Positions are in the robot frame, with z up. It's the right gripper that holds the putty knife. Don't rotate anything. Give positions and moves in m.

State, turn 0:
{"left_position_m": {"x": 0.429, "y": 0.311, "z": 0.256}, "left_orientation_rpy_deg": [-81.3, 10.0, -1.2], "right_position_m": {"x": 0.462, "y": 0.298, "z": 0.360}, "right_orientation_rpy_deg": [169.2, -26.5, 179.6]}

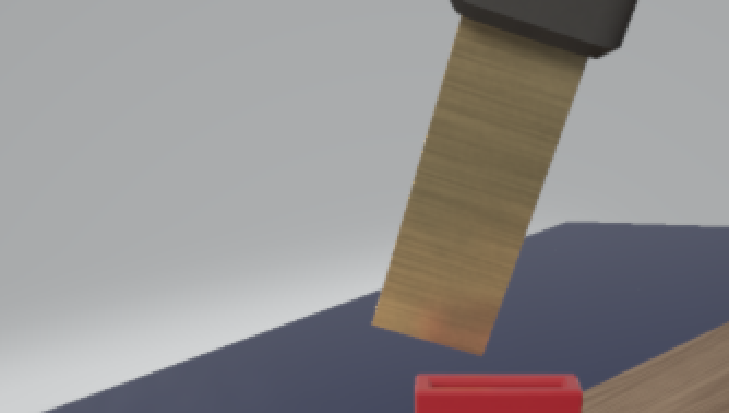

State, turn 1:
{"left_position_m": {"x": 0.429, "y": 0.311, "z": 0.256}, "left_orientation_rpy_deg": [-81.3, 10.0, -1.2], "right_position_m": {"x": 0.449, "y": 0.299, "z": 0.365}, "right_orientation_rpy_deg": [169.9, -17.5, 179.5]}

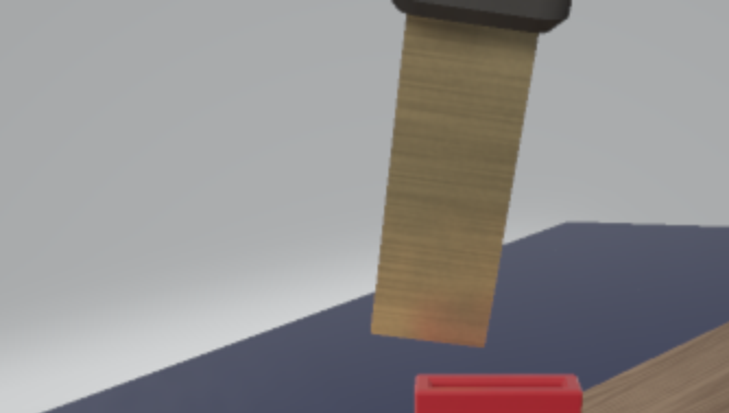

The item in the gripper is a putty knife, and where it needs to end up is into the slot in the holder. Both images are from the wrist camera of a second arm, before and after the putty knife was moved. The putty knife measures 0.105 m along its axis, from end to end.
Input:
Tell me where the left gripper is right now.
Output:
{"x": 0.429, "y": 0.311, "z": 0.256}
